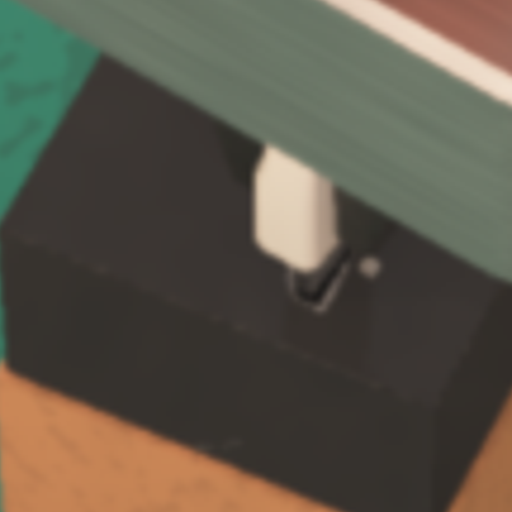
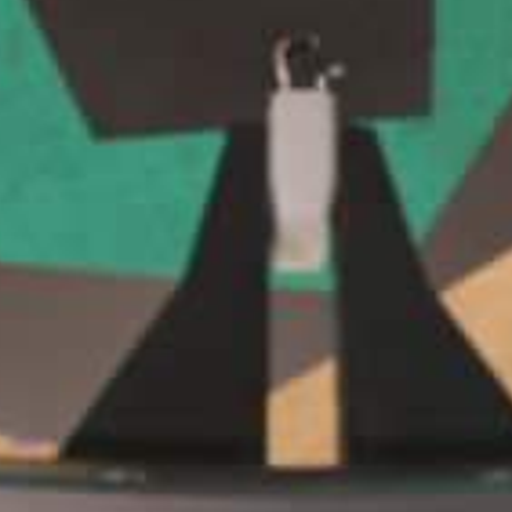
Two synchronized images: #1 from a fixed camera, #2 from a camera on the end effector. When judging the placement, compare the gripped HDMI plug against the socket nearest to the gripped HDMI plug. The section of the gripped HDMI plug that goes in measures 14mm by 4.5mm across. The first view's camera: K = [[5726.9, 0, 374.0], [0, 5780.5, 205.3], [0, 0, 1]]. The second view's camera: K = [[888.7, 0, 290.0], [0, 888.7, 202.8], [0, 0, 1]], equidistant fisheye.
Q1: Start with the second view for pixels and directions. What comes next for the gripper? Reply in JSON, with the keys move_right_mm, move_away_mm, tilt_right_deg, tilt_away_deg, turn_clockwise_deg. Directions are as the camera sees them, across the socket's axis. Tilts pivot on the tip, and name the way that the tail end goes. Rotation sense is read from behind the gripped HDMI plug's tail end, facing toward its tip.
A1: {"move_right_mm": 0.0, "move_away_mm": 0.1, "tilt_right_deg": 1, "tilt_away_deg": -1, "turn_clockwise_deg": -8}
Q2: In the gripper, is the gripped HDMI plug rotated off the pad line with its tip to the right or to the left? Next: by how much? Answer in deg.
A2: right, 1°
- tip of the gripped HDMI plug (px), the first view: [329, 243]
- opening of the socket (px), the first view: [328, 251]
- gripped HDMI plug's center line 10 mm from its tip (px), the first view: [328, 195]
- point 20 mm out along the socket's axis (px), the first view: [330, 154]
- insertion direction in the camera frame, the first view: [-0.02, 0.54, 0.84]
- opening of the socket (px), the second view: [300, 71]
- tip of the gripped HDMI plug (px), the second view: [300, 79]
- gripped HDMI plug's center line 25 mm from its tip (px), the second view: [300, 229]
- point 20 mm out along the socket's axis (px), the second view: [302, 186]
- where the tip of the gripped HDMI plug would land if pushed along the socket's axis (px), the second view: [300, 71]
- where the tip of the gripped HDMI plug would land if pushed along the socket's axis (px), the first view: [328, 250]
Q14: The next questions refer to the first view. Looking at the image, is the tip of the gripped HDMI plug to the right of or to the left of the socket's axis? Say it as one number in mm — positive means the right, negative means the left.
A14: 0
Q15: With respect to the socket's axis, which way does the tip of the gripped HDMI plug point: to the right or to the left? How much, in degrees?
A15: right, 1°
